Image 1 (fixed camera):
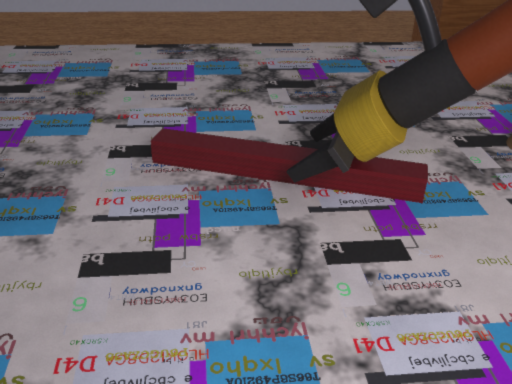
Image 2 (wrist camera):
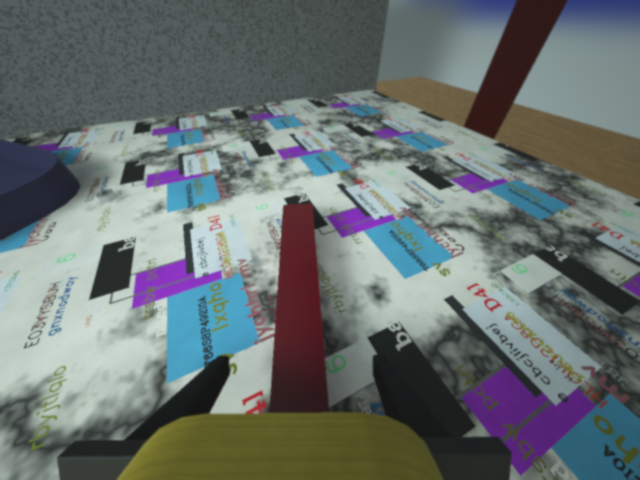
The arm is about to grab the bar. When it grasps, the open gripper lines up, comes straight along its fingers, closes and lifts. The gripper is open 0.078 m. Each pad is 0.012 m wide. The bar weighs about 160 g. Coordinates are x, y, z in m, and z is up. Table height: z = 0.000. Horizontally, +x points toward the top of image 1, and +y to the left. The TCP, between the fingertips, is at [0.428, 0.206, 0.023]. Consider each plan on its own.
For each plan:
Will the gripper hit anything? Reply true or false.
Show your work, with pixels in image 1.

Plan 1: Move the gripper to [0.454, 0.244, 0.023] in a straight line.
Path of the gripper's tip: [302, 155] to [260, 141]
Height above the table: 0.023 m to 0.023 m
Nothing is in the way.
Answer: false

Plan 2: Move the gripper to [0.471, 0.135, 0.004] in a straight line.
Path of the gripper's tip: [302, 155] to [367, 153]
Height above the table: 0.023 m to 0.004 m
After 0.034 m, a finger hits the bar at [318, 168].
Answer: true
